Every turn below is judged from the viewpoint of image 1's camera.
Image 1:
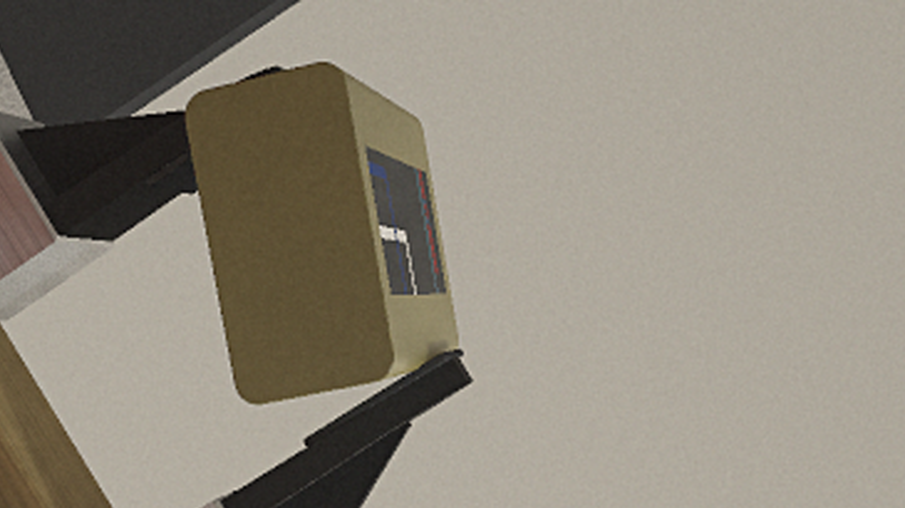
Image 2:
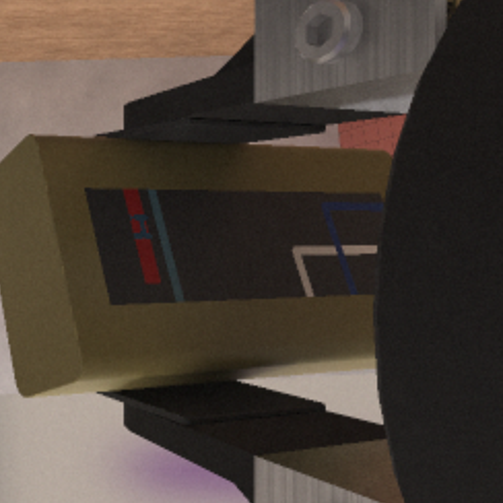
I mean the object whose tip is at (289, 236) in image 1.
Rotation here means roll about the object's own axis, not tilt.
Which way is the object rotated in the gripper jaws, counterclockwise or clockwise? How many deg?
21° clockwise
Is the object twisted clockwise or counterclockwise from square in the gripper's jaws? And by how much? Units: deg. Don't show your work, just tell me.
21° clockwise
